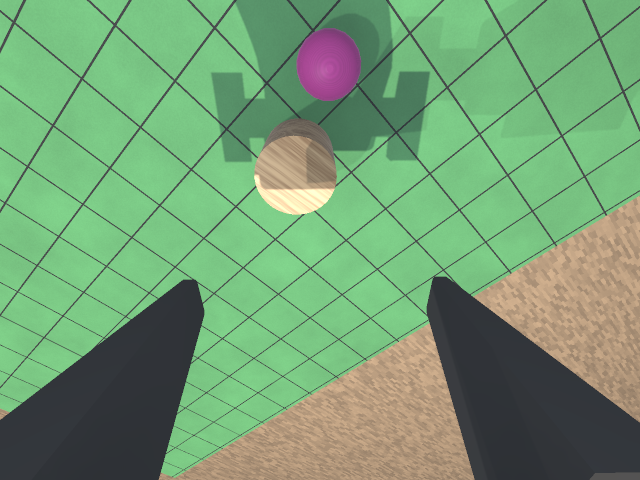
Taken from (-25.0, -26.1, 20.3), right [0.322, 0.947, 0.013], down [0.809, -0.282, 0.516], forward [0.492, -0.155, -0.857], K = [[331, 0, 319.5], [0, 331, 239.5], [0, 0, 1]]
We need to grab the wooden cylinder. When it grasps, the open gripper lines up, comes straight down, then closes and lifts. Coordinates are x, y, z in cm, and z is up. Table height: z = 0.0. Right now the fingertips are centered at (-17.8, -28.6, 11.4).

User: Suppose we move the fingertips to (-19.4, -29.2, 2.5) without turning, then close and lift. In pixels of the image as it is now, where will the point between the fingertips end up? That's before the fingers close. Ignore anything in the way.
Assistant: (295, 173)

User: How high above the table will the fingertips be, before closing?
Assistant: 2.5 cm

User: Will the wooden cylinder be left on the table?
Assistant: No

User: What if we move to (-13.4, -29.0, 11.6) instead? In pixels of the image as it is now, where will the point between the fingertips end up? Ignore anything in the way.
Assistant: (341, 379)
